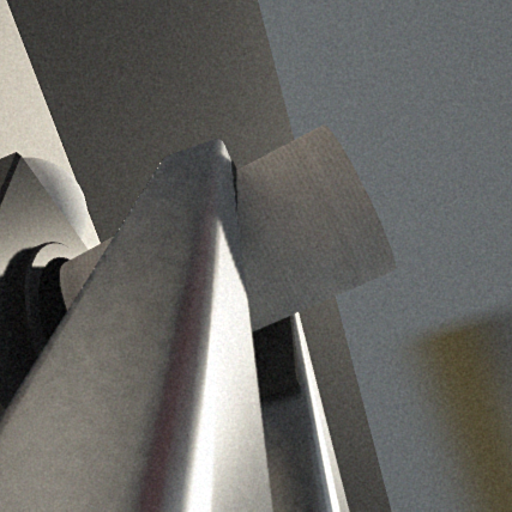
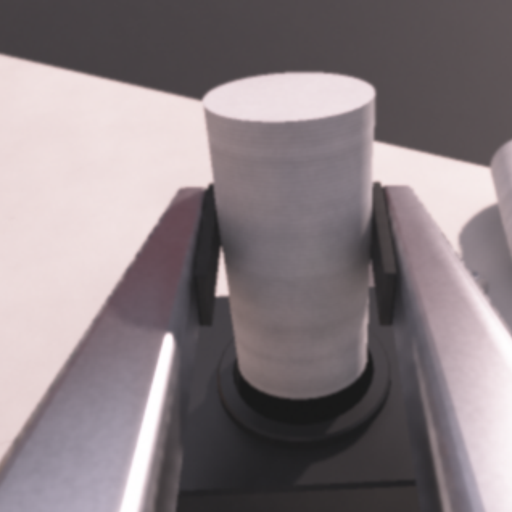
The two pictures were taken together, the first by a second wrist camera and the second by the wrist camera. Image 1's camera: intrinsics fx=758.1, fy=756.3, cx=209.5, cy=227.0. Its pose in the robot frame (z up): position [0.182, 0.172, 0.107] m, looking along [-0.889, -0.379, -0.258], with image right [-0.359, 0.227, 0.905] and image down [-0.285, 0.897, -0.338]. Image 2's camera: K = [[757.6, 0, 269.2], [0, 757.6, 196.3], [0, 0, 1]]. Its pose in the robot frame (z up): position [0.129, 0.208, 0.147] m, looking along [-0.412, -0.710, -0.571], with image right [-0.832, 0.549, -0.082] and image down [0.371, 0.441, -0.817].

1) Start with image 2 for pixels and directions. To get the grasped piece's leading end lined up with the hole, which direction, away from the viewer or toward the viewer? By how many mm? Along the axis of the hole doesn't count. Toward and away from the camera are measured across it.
0.0 mm

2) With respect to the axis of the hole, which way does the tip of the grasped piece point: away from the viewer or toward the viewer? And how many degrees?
11° toward

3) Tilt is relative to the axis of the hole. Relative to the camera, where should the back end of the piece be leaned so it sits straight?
Toward the camera
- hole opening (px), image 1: (81, 328)
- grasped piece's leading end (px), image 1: (94, 323)
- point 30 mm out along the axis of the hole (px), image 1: (272, 261)
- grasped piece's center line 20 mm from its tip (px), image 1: (217, 264)
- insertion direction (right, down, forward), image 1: [-0.91, 0.34, 0.26]
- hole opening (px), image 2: (302, 367)
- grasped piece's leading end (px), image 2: (302, 357)
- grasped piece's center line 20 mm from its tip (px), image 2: (296, 242)
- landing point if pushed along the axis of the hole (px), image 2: (302, 367)
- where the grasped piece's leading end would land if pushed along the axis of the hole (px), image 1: (81, 328)

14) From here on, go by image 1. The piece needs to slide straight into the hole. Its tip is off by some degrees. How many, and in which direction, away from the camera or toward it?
10 degrees, toward the camera.

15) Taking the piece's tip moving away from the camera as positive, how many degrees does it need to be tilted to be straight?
10°
